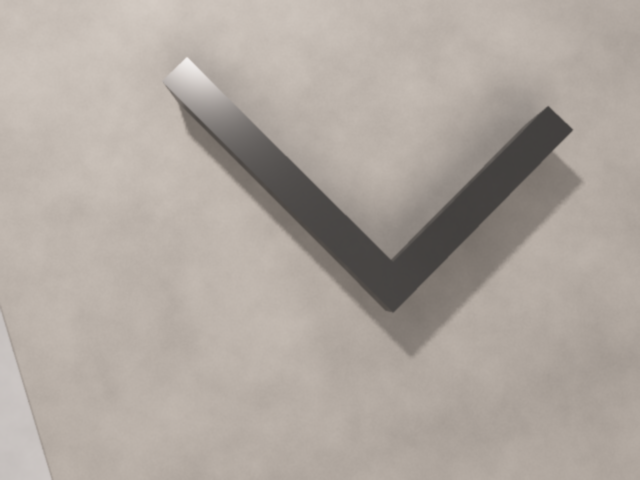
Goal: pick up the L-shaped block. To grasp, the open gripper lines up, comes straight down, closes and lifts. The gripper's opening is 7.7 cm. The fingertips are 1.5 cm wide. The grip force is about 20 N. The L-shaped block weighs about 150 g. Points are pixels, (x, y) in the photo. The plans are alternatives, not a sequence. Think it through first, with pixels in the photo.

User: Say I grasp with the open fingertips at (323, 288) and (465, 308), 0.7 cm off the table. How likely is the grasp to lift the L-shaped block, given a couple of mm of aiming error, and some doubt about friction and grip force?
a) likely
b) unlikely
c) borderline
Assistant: Way in: clear.
The fingers overlap it by 2.6 cm from their tips.
They meet a corner or a slope.
That's too steep for friction to hold.
Answer: b

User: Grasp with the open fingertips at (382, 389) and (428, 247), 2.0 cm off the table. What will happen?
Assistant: Way in: a finger hits the L-shaped block at (420, 237).
Answer: A finger hits the L-shaped block on the way in.
